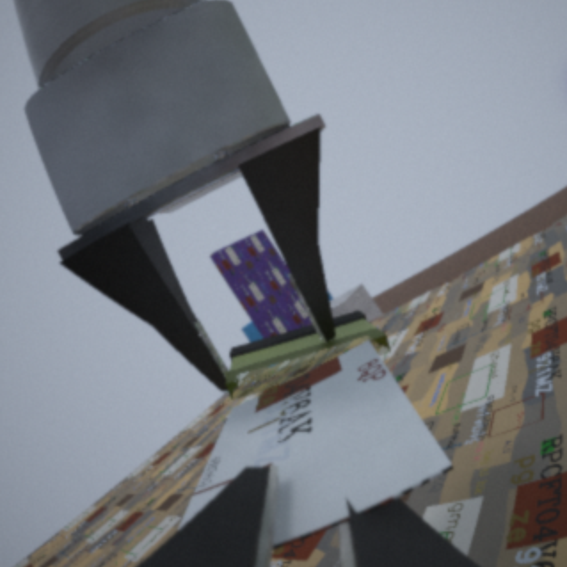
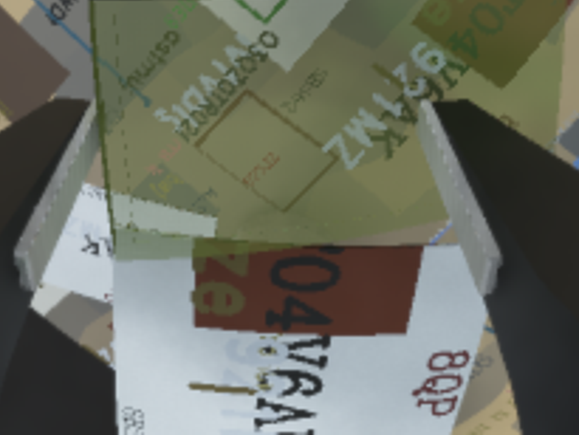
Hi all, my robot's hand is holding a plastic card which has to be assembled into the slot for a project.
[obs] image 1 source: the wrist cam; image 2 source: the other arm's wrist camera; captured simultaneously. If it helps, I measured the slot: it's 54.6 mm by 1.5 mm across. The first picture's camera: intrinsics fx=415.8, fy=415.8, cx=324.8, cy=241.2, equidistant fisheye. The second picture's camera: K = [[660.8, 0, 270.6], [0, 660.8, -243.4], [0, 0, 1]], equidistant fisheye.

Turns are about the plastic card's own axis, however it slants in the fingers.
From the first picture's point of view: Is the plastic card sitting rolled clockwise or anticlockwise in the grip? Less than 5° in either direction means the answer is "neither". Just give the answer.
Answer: Anticlockwise

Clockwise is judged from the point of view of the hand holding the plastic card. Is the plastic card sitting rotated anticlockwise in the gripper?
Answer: Yes

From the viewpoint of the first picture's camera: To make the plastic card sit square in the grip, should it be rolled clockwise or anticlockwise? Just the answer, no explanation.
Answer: Clockwise

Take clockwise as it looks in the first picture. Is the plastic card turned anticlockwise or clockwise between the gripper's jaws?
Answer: Anticlockwise

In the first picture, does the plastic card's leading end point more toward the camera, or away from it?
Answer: Away

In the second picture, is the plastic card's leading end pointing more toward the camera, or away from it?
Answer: Toward
